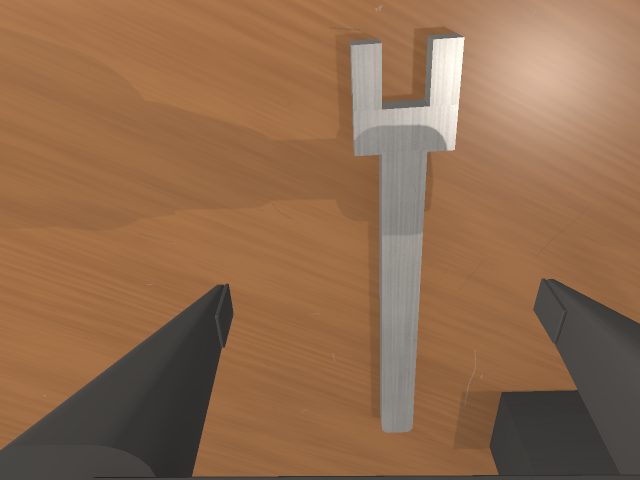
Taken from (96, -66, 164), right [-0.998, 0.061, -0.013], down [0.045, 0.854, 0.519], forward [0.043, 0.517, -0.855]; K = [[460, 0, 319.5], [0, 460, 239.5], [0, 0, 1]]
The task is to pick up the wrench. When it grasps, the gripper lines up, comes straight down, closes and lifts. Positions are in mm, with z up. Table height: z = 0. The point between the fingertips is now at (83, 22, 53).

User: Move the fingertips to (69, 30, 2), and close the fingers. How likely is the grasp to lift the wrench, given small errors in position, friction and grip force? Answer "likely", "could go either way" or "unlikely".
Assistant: likely
